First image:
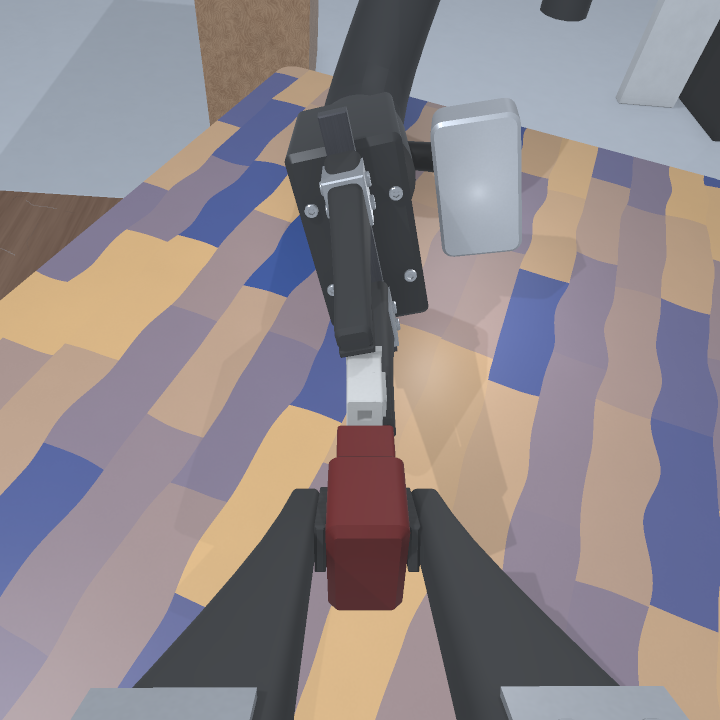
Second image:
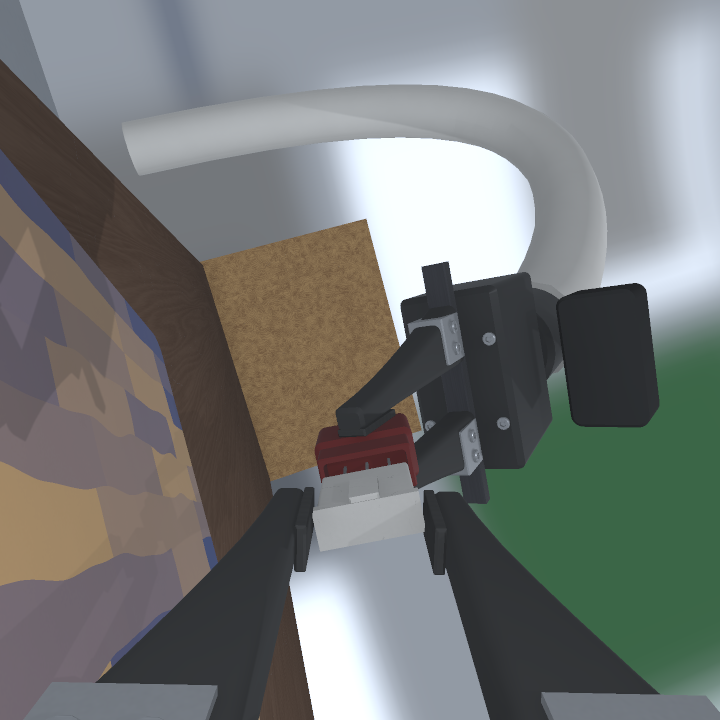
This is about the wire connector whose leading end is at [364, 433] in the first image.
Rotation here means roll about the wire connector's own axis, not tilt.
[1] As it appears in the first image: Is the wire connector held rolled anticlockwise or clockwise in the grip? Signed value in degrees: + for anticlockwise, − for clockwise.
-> -13
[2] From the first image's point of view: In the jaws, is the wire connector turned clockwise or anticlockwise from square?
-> clockwise
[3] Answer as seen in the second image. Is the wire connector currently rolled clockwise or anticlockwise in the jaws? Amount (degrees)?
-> anticlockwise, 13 deg
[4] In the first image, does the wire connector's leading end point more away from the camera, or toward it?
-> toward
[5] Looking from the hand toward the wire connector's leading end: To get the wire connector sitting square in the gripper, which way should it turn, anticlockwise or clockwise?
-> clockwise
